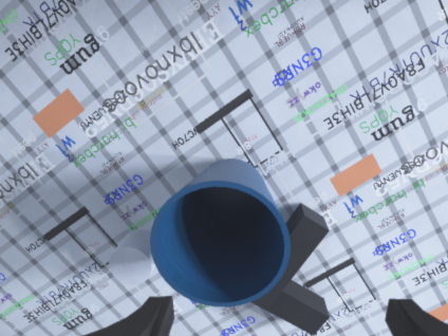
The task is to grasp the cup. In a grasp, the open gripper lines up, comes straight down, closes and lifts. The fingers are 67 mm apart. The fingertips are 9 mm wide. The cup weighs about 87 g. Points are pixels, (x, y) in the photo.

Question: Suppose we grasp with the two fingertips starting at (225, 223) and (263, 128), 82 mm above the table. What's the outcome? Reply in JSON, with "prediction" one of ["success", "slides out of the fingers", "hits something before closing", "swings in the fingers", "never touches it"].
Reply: {"prediction": "success"}
